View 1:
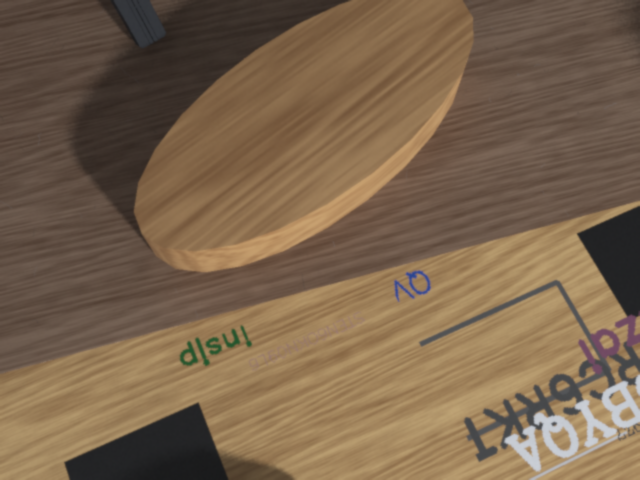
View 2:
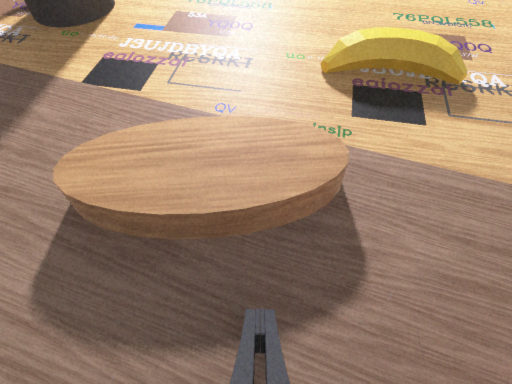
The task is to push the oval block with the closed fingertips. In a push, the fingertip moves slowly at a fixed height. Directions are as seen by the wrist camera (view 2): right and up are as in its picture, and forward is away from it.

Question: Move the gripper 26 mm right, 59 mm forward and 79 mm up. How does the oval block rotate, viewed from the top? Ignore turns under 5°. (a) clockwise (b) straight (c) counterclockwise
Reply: c

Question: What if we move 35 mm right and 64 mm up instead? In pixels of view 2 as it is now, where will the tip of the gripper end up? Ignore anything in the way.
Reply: (331, 185)

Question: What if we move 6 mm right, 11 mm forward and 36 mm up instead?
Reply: (272, 239)
